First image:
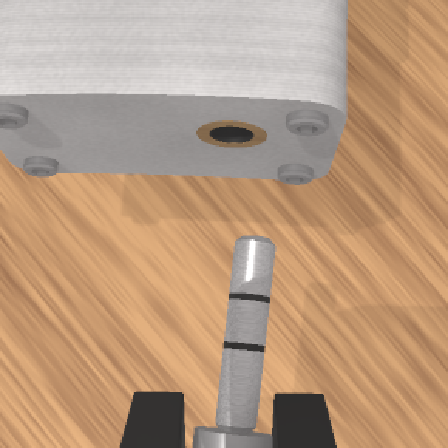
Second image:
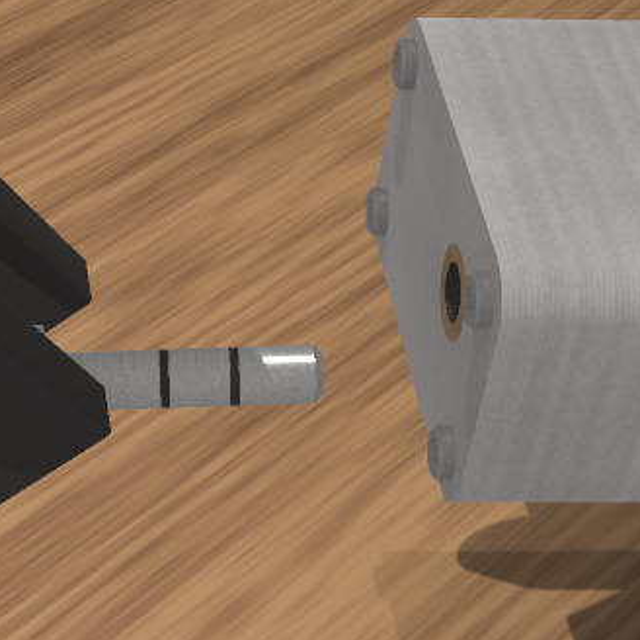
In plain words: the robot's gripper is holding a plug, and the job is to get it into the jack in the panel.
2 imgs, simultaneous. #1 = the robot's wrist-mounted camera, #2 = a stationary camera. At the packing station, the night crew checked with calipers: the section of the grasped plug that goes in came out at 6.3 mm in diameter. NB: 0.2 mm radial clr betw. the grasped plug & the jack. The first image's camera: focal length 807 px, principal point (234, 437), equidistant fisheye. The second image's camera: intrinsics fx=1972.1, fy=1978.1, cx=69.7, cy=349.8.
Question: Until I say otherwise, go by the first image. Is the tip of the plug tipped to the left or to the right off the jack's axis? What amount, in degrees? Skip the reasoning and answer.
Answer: Right, 3.3 degrees
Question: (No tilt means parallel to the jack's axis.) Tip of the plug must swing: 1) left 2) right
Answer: 1
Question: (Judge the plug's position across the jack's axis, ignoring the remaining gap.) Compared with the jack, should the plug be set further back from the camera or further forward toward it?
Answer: Further forward
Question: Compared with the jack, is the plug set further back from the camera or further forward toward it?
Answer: Further back
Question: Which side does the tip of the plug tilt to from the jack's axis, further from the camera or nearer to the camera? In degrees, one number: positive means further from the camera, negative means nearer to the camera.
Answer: -5.6
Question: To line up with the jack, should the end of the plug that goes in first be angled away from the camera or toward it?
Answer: away
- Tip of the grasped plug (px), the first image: (256, 238)
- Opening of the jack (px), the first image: (231, 134)
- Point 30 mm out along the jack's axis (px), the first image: (220, 332)
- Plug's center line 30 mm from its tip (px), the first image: (235, 431)
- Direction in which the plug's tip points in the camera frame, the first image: [0.11, -0.99, -0.08]
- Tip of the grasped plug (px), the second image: (321, 373)
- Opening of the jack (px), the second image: (453, 292)
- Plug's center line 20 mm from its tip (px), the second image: (136, 379)
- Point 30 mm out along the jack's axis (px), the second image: (175, 291)
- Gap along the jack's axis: 13.9 mm
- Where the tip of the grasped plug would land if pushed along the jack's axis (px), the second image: (448, 373)
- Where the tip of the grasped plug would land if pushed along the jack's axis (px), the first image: (259, 154)
